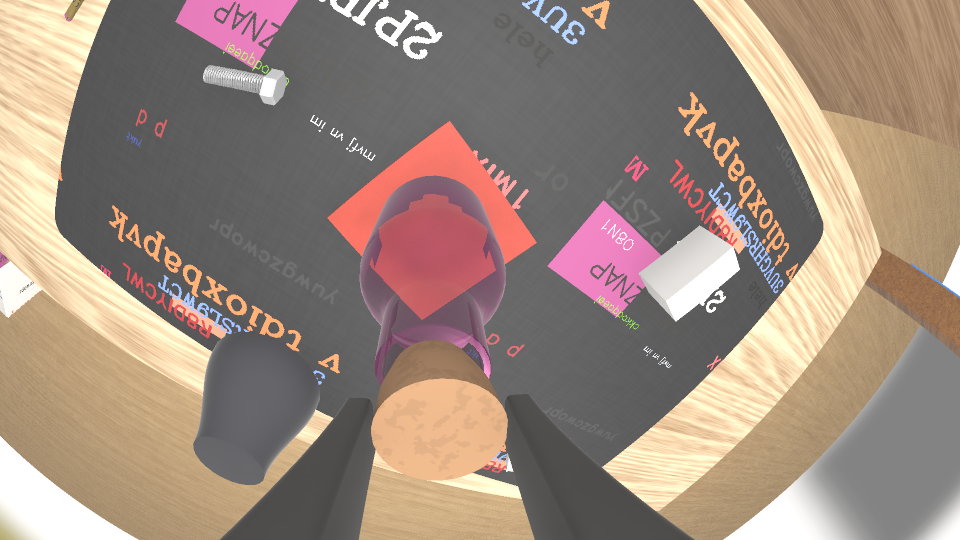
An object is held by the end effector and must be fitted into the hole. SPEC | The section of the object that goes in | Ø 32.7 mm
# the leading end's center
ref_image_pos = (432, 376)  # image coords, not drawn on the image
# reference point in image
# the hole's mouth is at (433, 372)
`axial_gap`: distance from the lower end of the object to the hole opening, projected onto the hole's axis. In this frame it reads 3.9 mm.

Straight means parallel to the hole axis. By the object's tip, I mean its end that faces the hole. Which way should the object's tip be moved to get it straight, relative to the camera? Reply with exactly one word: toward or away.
toward
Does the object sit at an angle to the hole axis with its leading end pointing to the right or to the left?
left
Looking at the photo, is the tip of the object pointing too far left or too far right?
It's pointing too far left.
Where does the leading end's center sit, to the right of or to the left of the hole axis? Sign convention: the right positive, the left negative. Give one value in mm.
0
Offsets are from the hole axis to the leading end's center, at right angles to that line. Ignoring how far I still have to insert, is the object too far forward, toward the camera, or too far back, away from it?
It's too far forward.
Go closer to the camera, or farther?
Farther.
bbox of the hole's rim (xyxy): [382, 331, 484, 407]
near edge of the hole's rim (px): (432, 331)
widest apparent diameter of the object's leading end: 82 px
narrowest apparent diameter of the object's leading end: 69 px
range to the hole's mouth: 12.4 cm
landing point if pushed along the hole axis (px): (432, 368)
